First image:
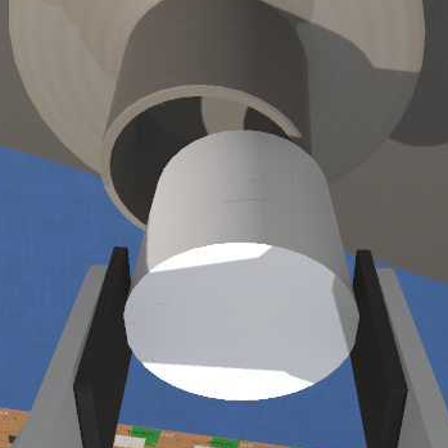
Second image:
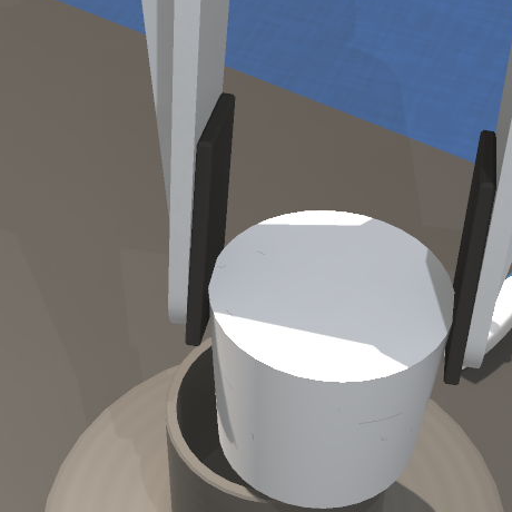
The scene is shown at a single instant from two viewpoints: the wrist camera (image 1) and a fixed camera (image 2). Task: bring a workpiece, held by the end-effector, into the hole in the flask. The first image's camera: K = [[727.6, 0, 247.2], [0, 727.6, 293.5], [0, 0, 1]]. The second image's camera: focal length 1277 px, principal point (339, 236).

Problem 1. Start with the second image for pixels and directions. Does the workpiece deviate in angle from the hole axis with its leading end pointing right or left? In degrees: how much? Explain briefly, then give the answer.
Leading end at (316, 428)
30 mm back along its center line: (332, 293)
If it were straight, that would be at (325, 303)
The difference has a component of 6.4 px right
At about 6.89 px/mm, that's 6.4 / 6.89 = 0.9 mm
Its back end leans asin(0.9 / 30) = 2° that way, so its leading end points left
Answer: 2 deg left
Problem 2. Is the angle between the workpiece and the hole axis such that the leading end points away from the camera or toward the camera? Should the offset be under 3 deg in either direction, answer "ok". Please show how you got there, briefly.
Leading end at (316, 428)
30 mm back along its center line: (332, 293)
If it were straight, that would be at (325, 303)
The difference has a component of 10.8 px away from the camera
At about 5.11 px/mm, that's 10.8 / 5.11 = 2.1 mm
Its back end leans asin(2.1 / 30) = 4° that way, so its leading end points toward the camera
Answer: toward
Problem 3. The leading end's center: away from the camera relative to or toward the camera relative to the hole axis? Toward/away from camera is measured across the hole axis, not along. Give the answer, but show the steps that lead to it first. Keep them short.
The second image: leading end at (316, 428), hole at (281, 403)
The first image: leading end at (242, 204), hole at (206, 177)
Let g be the gap along the axis, d the offset away from the second image's camera, and s the offset to the right in the second image
s ≈ 6.0 mm
In the second image it looks -3.7 mm out along the axis: 0.61 g + 0.79 d - 0.02 s = -3.7
In the first image it looks 4.1 mm out along the axis: 0.66 g - 0.74 d - 0.16 s = 4.1
Solving: g = 1.4 mm, d = -5.6 mm
Answer: toward
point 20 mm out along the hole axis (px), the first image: (198, 260)
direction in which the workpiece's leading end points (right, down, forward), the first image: [0.00, -0.72, 0.70]
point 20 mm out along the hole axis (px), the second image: (283, 324)
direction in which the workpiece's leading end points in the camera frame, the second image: [-0.09, 0.75, 0.65]
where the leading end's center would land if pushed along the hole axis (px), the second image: (316, 433)
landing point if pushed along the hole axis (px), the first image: (243, 199)
